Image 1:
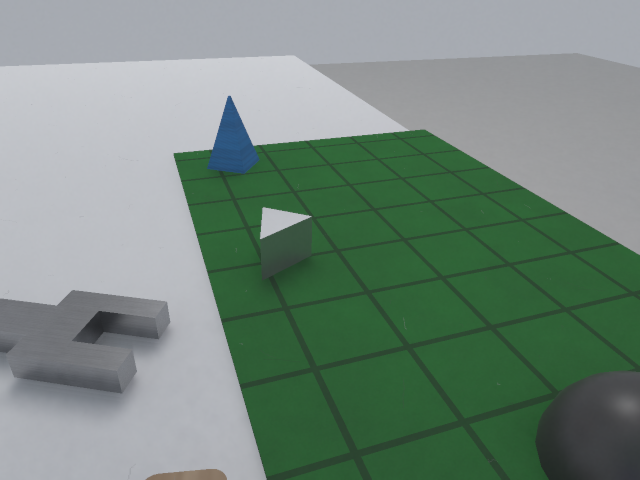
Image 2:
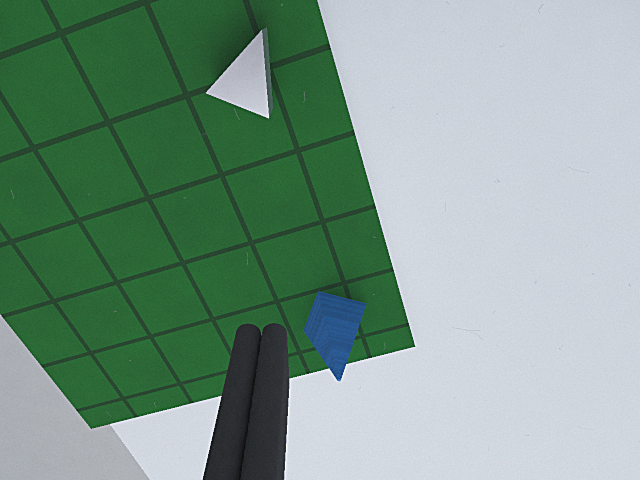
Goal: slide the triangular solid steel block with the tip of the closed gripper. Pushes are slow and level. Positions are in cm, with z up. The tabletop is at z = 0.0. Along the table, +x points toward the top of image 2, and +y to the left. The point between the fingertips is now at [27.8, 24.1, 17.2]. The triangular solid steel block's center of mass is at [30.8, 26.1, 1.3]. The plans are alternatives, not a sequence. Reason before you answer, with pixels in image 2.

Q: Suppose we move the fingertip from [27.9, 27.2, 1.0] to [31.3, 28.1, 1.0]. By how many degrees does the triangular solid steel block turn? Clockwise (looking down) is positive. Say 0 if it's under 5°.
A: Center of mass: [248, 77]
Path: [232, 137] to [206, 65]
Looking along the push, its line passes 1.8 cm left of the center of mass.
Pushing on the left turns it clockwise.
Answer: 41

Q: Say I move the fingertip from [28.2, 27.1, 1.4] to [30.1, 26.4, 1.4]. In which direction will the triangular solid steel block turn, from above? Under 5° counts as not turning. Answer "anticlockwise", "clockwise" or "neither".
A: Center of mass: [248, 77]
Path: [231, 132] to [243, 94]
The line of the push goes through the center of mass.
That leaves almost no lever to turn it.
Answer: neither
